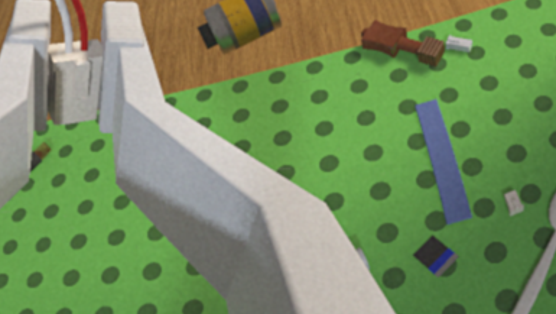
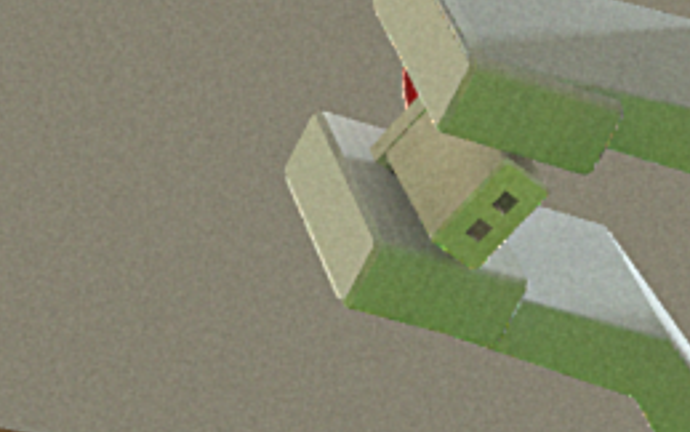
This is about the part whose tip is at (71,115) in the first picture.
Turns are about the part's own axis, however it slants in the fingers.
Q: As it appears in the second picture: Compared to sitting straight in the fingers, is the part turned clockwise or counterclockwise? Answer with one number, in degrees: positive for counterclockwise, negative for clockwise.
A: -18
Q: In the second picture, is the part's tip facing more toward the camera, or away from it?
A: Toward
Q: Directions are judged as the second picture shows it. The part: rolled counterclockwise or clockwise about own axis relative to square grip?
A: Clockwise
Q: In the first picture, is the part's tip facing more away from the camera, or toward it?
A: Away
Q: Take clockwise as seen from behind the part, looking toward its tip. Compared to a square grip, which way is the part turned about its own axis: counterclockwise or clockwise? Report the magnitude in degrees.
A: Counterclockwise, 18 degrees
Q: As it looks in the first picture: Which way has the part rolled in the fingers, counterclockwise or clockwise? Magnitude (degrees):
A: Counterclockwise, 18 degrees
